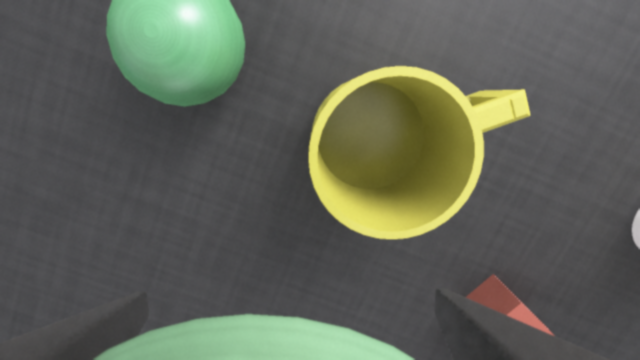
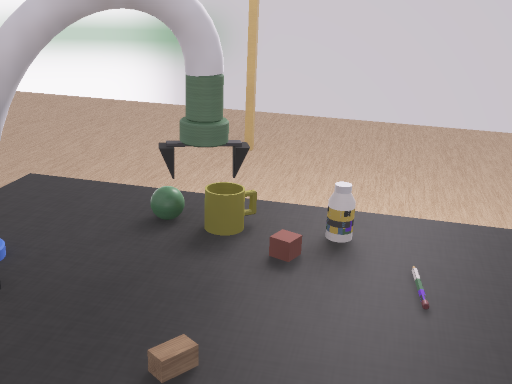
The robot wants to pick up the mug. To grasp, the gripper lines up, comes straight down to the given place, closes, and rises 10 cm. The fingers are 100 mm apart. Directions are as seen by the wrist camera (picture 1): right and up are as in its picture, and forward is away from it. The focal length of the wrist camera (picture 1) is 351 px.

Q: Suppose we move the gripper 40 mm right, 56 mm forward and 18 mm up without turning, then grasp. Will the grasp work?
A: No

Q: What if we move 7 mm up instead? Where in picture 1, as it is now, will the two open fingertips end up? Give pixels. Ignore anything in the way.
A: (147, 283) and (434, 280)

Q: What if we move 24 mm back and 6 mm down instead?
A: (106, 356) and (462, 351)

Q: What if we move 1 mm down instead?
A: (147, 306) and (434, 303)

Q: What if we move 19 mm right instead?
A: (203, 303) and (490, 299)

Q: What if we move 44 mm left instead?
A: (21, 303) and (309, 299)

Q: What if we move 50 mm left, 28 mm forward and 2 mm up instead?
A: (62, 275) and (295, 273)

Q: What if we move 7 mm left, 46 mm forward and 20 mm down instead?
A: (179, 311) and (388, 309)

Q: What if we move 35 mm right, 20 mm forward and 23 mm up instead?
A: (257, 230) and (503, 227)
